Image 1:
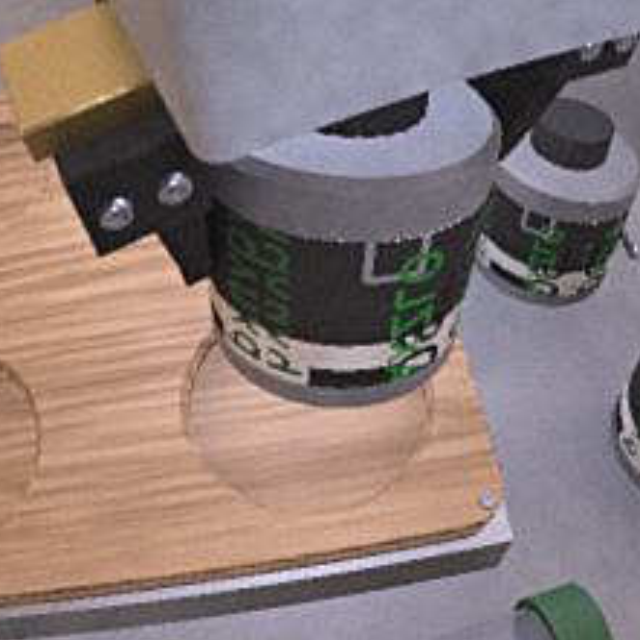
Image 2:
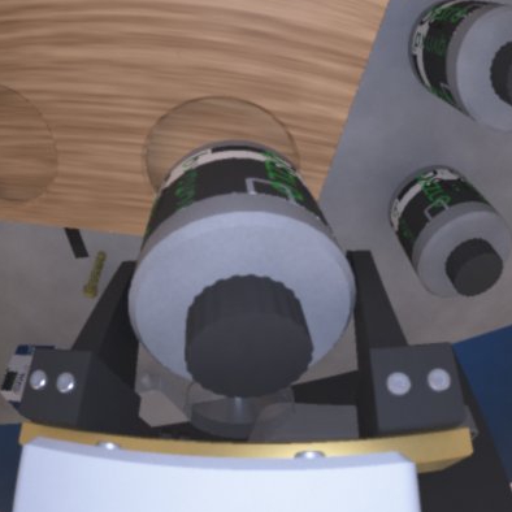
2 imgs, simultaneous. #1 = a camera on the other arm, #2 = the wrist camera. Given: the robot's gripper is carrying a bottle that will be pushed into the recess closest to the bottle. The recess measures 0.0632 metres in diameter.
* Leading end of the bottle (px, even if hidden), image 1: (334, 319)
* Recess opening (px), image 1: (307, 395)
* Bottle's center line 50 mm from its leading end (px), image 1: (348, 124)
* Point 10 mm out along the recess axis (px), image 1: (307, 377)
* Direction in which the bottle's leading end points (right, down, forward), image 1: [-0.04, 0.62, 0.79]
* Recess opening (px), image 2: (219, 170)
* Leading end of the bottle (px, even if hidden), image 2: (232, 213)
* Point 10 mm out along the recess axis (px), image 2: (217, 184)
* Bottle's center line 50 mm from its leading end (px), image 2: (243, 308)
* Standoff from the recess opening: 30.5 mm
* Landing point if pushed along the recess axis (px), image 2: (236, 167)
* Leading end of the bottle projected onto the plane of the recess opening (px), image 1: (331, 382)

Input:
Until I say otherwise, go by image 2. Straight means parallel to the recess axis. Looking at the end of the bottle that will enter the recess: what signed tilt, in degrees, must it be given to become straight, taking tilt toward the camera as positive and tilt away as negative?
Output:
12°

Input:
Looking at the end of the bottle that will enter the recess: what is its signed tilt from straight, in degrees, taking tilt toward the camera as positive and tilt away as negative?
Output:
-12°

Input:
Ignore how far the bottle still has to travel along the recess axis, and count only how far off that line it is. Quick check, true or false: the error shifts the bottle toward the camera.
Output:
True

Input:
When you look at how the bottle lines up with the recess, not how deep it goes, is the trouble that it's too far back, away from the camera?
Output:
No

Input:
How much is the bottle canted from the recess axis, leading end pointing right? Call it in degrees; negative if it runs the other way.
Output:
-4

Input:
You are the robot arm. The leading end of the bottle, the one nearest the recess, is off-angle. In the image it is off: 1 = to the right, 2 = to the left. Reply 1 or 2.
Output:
2

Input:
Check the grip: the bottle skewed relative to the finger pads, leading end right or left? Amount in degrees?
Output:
Left, 10 degrees
